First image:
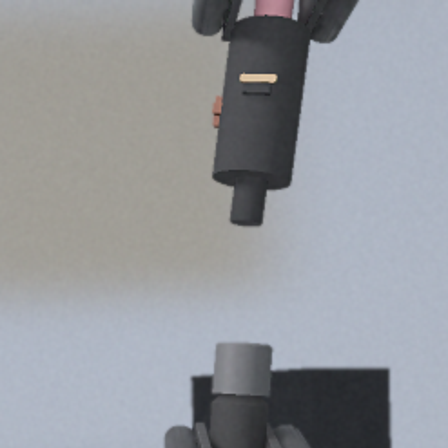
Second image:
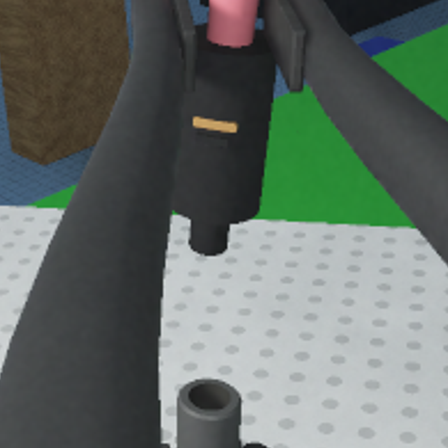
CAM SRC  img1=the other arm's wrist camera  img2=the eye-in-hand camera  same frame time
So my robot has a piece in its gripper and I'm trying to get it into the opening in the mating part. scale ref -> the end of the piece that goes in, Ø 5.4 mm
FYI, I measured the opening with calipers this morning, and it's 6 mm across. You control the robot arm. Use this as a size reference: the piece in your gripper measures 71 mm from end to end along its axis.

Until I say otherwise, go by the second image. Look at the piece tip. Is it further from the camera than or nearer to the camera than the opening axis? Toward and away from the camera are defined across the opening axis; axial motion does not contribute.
further

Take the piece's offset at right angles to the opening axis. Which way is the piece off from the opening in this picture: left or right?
left

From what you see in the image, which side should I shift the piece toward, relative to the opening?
The right

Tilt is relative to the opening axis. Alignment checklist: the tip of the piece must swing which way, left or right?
right

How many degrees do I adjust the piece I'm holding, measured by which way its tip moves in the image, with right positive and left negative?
3°
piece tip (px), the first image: x=245, y=223
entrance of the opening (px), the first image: x=244, y=343
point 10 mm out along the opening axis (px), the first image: x=248, y=280
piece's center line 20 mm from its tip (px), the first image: x=261, y=100
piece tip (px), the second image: x=207, y=246
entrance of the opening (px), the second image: x=209, y=396
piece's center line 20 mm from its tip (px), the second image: x=221, y=114
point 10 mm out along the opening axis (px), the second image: x=212, y=335
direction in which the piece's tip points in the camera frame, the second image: [-0.06, 0.94, 0.33]
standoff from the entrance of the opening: 20.0 mm
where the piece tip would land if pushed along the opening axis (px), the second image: x=203, y=367
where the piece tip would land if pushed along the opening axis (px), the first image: x=237, y=345
